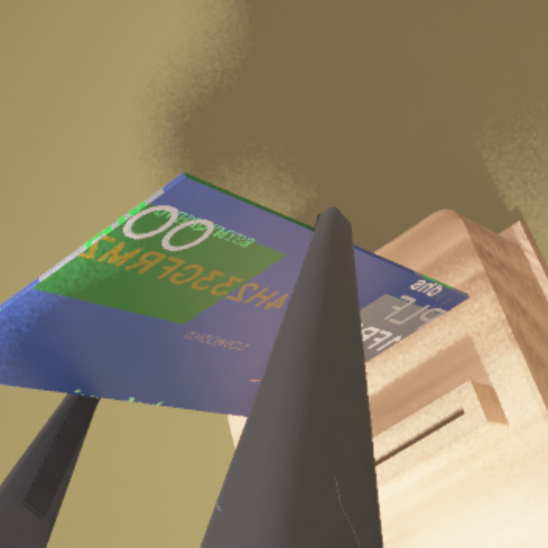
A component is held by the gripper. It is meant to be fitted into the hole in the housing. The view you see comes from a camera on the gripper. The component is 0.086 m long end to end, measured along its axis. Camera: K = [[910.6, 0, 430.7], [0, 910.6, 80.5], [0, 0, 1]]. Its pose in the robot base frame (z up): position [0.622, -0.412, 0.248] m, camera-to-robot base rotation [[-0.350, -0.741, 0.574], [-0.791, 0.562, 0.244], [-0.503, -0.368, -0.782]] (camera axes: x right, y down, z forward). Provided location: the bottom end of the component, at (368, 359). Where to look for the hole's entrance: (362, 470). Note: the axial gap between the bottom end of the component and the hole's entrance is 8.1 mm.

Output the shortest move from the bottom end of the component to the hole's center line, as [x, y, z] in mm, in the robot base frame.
[-17.3, 14.6, 0.0]
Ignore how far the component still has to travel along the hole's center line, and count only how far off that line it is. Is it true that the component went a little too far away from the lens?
No
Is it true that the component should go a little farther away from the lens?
Yes
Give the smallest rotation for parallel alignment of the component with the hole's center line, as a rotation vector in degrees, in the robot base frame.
[-1, 0, 0]
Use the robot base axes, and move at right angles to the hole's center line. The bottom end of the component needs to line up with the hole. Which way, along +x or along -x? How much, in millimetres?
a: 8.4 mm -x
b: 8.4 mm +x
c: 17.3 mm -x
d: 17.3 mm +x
c
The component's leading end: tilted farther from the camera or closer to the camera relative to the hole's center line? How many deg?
Farther, 1°
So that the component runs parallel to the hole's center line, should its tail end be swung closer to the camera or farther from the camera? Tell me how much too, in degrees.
Farther, 1°
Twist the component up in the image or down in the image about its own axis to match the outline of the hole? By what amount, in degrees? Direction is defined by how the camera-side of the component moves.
0°
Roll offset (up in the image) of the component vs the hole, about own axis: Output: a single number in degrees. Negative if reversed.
0
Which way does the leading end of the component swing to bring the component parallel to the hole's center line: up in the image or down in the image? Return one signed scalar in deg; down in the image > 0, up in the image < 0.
0
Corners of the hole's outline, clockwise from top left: (268, 521), (459, 408), (462, 415), (270, 528)
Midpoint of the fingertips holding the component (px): (206, 306)
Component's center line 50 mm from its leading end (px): (213, 319)
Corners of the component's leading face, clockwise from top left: (277, 414), (463, 297), (465, 301), (278, 417)
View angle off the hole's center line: 34°
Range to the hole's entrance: 21.4 cm
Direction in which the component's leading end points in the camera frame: [0.48, 0.38, 0.79]
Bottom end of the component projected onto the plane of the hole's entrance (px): (388, 363)
